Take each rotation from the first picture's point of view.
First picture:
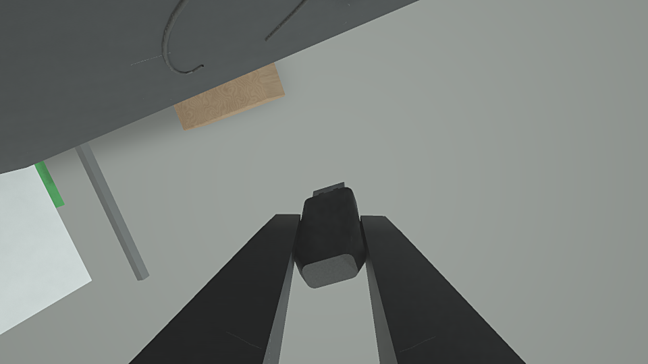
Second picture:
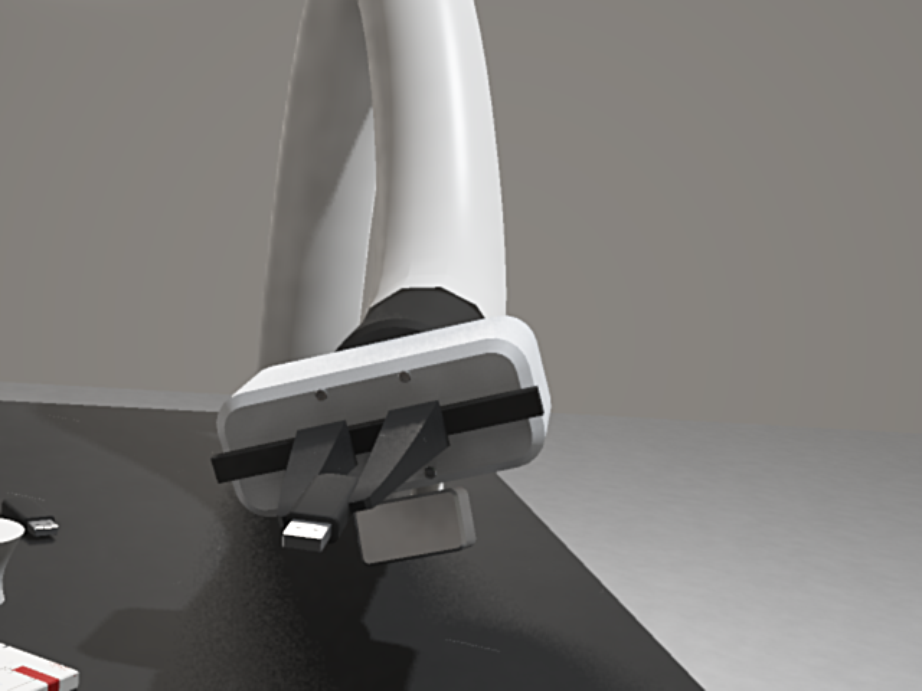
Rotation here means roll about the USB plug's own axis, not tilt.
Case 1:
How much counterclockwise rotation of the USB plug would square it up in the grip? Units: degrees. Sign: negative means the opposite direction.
-19
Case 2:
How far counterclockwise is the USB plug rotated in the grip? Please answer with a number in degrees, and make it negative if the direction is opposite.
+19
